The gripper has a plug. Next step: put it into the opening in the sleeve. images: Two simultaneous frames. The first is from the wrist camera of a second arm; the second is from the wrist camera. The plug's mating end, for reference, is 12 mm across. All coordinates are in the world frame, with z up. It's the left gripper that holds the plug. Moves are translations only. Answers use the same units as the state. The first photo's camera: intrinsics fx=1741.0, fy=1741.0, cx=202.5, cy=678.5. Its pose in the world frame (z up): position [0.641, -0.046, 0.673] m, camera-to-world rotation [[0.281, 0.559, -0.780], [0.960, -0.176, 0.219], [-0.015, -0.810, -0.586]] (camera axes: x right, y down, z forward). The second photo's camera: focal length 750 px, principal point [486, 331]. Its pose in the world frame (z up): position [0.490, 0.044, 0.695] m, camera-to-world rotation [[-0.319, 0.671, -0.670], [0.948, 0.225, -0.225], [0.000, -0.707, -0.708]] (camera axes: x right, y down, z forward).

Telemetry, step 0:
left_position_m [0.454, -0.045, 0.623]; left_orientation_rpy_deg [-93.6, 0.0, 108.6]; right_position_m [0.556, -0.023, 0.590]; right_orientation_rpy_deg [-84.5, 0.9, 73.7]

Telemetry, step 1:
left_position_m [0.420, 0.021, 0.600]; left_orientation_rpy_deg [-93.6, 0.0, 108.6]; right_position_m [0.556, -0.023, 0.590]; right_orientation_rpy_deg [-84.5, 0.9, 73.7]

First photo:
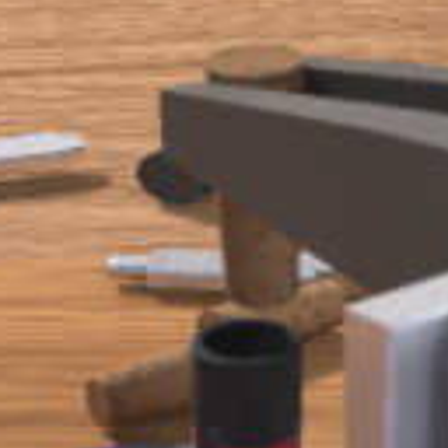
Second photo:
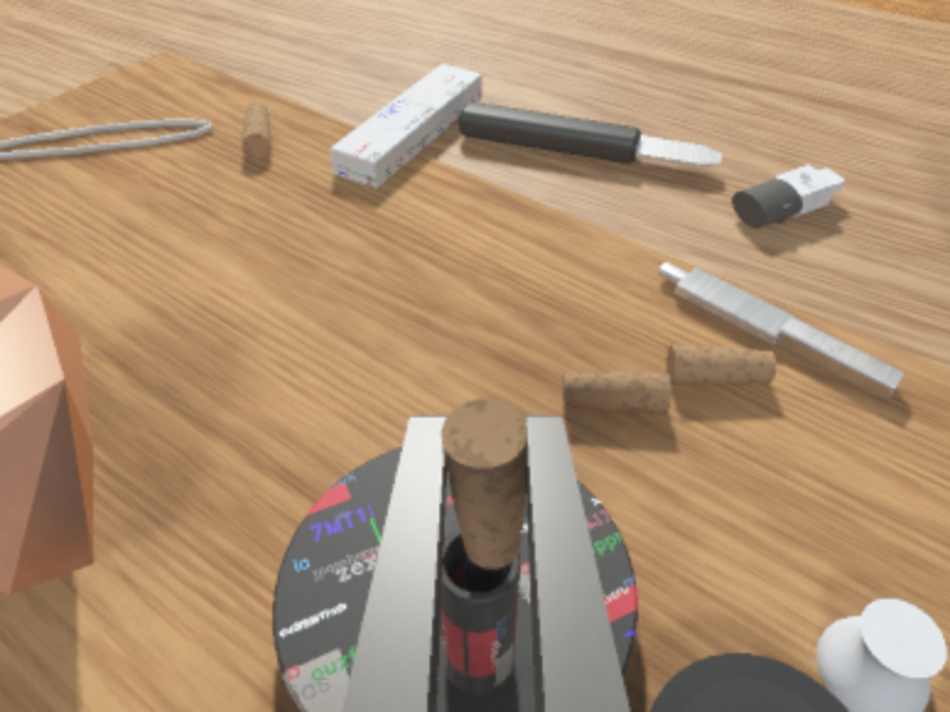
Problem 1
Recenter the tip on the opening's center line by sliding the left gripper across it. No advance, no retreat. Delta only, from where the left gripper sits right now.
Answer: [0.001, -0.002, 0.000]

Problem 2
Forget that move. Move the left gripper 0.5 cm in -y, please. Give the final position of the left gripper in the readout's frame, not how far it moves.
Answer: [0.420, 0.016, 0.600]

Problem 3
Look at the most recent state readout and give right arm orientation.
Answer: [-84.5, 0.9, 73.7]
